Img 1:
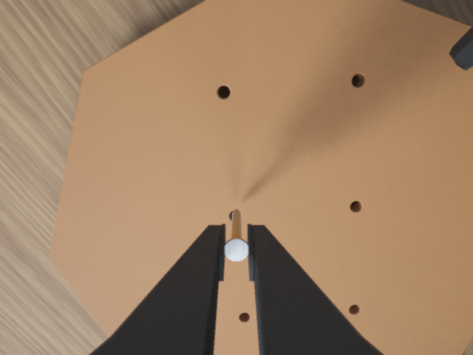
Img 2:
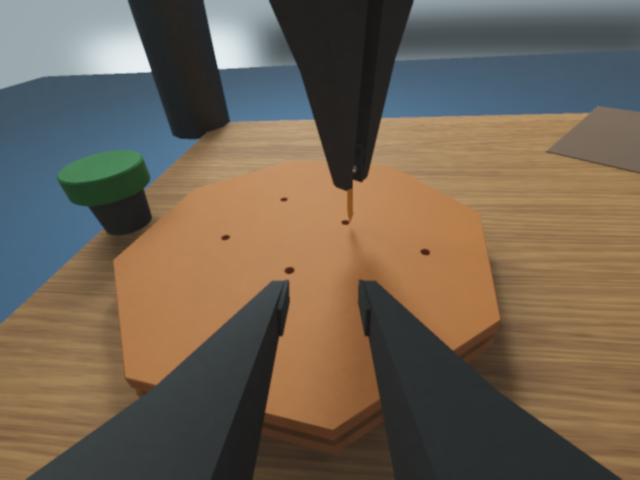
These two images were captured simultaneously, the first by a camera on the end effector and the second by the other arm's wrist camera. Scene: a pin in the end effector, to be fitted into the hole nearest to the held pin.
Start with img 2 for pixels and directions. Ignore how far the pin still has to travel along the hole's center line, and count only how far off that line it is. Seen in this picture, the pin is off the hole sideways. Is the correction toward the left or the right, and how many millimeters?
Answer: Toward the left, 2.3 mm

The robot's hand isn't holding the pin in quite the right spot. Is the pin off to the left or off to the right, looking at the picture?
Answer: It's off to the right.

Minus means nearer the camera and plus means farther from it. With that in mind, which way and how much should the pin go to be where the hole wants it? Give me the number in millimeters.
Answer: +2.5 mm

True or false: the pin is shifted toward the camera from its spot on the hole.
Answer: True

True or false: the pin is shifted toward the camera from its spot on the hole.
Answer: True
